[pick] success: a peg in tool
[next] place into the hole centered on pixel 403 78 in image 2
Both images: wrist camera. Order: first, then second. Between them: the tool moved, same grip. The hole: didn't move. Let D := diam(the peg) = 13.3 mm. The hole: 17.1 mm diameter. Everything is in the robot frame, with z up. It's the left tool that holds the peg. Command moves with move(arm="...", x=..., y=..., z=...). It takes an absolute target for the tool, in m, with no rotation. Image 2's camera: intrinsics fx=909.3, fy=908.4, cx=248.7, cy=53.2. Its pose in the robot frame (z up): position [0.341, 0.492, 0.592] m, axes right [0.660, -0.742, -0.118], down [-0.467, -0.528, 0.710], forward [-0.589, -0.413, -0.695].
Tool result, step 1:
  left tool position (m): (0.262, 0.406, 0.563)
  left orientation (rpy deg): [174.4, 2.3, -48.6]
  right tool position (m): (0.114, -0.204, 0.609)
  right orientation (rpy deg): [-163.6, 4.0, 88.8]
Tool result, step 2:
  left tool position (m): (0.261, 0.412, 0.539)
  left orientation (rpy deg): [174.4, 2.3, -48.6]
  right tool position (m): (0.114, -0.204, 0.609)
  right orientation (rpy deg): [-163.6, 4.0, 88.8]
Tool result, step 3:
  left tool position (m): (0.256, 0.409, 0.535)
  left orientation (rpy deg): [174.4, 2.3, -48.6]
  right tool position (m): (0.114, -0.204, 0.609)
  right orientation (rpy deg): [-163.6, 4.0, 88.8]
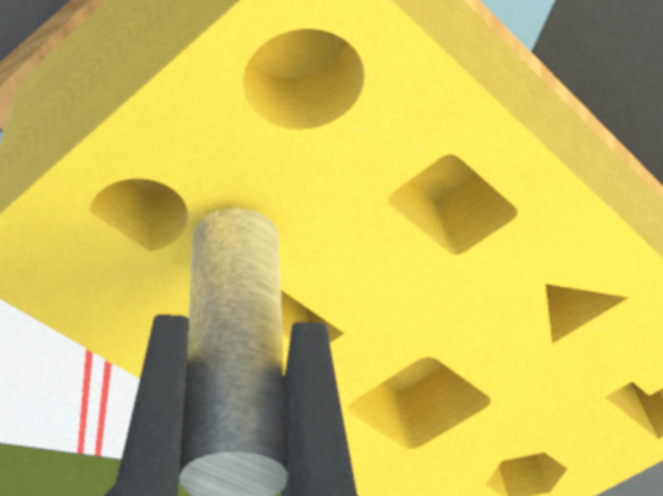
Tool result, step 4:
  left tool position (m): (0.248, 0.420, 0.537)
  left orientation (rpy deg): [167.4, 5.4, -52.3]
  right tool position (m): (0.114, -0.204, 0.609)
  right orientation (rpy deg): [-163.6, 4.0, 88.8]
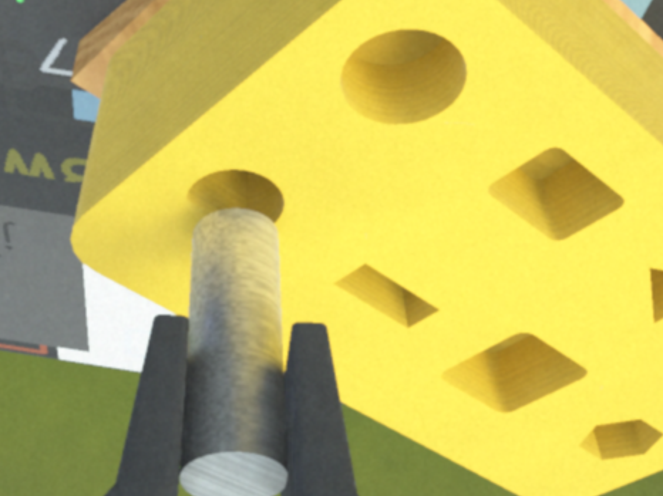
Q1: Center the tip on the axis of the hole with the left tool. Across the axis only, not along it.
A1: move(arm="left", x=0.286, y=0.423, z=0.531)
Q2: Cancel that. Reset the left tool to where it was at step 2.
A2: move(arm="left", x=0.261, y=0.412, z=0.539)
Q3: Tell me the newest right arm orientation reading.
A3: [-163.6, 4.0, 88.8]
